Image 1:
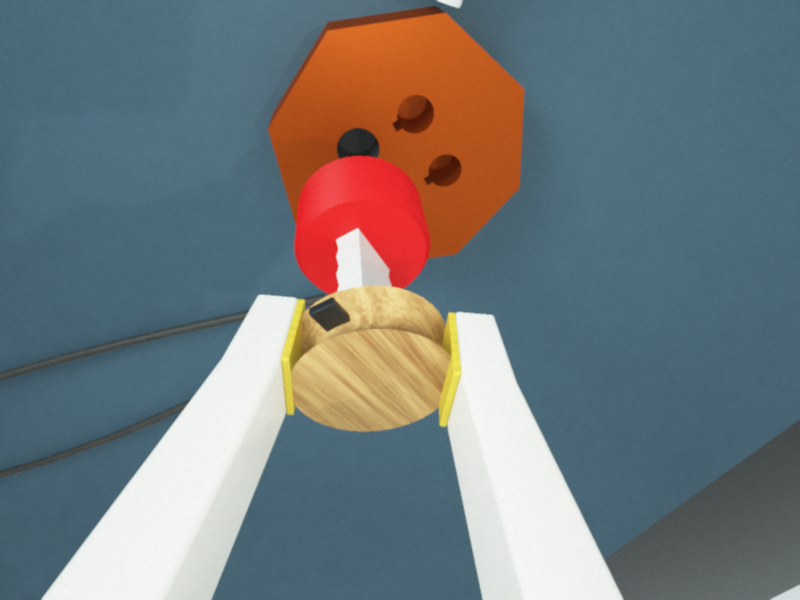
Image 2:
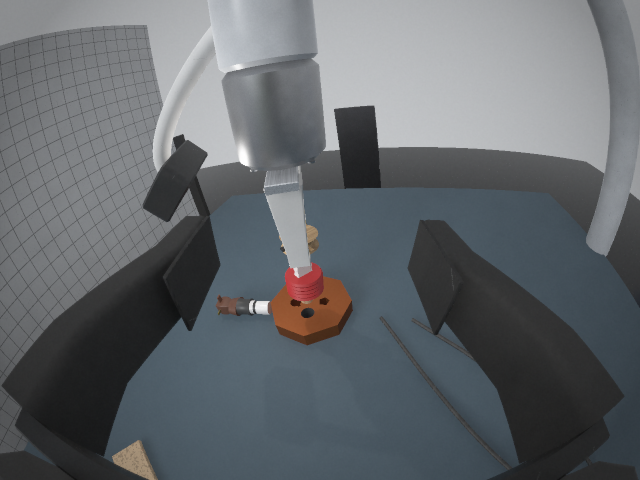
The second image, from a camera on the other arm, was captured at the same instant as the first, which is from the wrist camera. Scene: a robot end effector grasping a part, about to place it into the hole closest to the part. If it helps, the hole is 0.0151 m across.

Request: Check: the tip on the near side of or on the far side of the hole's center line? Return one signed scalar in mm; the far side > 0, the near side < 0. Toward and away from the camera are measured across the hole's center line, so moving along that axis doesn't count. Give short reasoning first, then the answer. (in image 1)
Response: Image 1: tip at [358, 185], hole at [358, 149]
Image 2: tip at [307, 299], hole at [307, 312]
Let g be the gap along the axis, d the offset away from image 1's camera, and s the offset to the right in image 1
s ≈ -1.4 mm
In image 1 it looks 10.8 mm out along the axis: 0.35 g + 0.94 d + 0.01 s = 10.8
In image 2 it looks 13.6 mm out along the axis: 0.67 g - 0.01 d + 0.75 s = 13.6
Solving: g = 21.9 mm, d = 3.3 mm
Final answer: 3.3
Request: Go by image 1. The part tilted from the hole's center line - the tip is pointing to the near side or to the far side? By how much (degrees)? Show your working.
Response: If it were straight, the part would be seen about 24° from end-on
It's seen about 29° from end-on
Its back end leans 29 - 24 = 5° to the far side, so its tip points to the near side
Final answer: near side, 5 degrees
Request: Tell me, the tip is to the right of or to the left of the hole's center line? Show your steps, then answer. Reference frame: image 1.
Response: Tip at [358, 185], hole at [358, 149]
Gap along the axis ≈ 22.0 mm
Pushed straight in, it lands at [355, 159]
Its miss has a component of 4.0 px left
Scale that way ≈ 2.81 px/mm
Offset = 4.0 / 2.81 = 1.4 mm
Final answer: left
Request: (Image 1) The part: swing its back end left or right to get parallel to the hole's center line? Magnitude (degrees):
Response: right, 1 degree
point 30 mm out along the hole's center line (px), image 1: [363, 185]
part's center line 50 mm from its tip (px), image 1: [366, 288]
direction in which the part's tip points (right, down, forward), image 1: [-0.10, -0.68, 0.72]
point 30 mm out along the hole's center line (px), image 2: [302, 294]
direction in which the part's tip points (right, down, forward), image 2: [0.06, 0.83, 0.55]
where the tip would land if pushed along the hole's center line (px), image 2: [310, 312]
